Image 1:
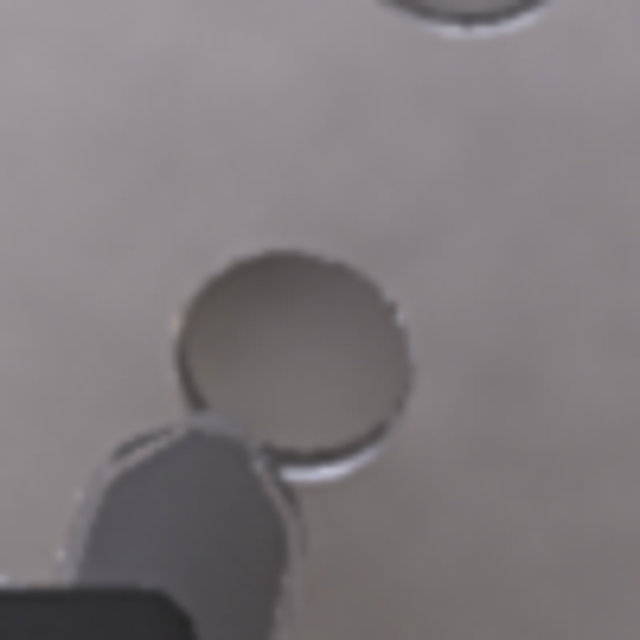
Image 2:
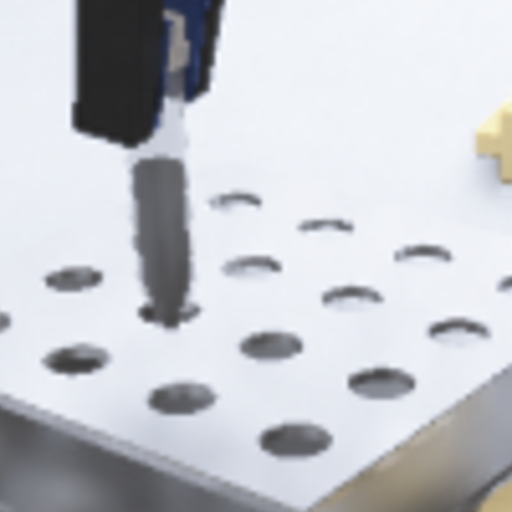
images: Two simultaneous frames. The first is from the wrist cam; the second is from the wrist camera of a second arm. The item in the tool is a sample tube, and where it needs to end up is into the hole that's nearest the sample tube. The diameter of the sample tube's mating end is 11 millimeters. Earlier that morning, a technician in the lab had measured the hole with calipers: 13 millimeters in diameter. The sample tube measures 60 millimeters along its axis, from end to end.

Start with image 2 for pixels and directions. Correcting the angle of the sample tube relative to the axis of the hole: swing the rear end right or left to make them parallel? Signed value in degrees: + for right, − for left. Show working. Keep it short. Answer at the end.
Leading end at [170, 328]
30 mm back along its center line: [158, 182]
If it were straight, that would be at [161, 180]
The difference has a component of 2.5 px left
At about 5.55 px/mm, that's 2.5 / 5.55 = 0.5 mm
Its rear end leans asin(0.5 / 30) = 1° that way, so its leading end points right
Answer: +1

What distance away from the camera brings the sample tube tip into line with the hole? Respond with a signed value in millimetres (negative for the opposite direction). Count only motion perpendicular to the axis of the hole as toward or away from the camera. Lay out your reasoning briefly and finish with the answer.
Image 2: leading end at [170, 328], hole at [181, 398]
Image 1: leading end at [218, 432], hole at [292, 365]
Let g be the gap along the axis, d the offset away from image 2's camera, and s the offset to the right in image 2
s ≈ -1.2 mm
In image 2 it looks 13.3 mm out along the axis: 0.88 g + 0.47 d = 13.3
In image 1 it looks 4.2 mm out along the axis: 0.43 g - 0.73 d - 0.54 s = 4.2
Solving: g = 13.5 mm, d = 3.1 mm
Answer: -3.1

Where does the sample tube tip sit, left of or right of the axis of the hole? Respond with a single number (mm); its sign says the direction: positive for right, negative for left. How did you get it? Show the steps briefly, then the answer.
Leading end at [170, 328], hole at [181, 398]
Gap along the axis ≈ 13.4 mm
Pushed straight in, it lands at [174, 390]
Its miss has a component of 6.3 px left
Scale that way ≈ 5.19 px/mm
Offset = 6.3 / 5.19 = 1.2 mm
Answer: -1.2

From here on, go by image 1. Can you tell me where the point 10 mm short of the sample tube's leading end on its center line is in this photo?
[191, 532]

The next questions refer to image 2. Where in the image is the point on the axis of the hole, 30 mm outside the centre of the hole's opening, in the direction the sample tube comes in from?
[172, 255]

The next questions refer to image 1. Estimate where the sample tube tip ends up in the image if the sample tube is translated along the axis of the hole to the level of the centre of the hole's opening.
[249, 323]
